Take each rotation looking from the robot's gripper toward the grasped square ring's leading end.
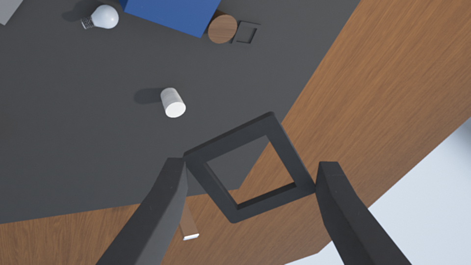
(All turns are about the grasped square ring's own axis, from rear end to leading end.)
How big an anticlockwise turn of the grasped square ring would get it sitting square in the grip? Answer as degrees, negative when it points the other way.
-30

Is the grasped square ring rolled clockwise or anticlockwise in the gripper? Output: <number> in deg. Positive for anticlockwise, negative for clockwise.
30
